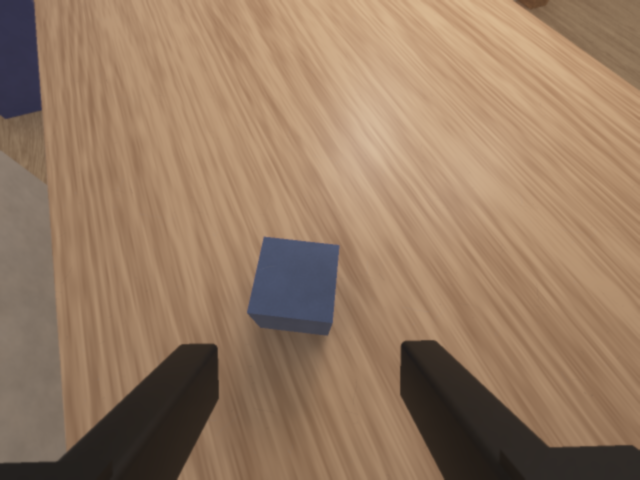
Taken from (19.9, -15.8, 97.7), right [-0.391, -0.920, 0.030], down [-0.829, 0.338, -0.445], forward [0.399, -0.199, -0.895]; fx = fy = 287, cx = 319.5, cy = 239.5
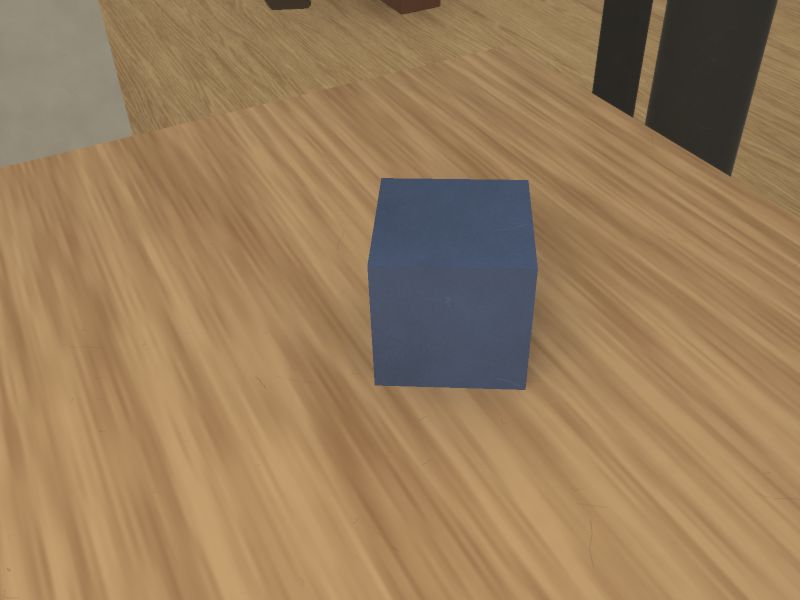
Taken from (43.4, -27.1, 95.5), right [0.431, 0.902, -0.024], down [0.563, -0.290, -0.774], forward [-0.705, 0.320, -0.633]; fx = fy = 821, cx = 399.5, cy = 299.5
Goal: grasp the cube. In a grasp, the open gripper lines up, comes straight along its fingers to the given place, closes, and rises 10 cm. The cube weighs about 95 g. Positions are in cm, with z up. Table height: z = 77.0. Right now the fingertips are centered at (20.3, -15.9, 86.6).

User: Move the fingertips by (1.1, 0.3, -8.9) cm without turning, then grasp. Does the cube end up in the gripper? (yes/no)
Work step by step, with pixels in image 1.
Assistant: Open fingertips: (250, 361) and (348, 359)
Their height above the table: 0.7 cm
Way in: clear.
Between the pads: nothing. They close 0.8 cm to the side of it.
Answer: no
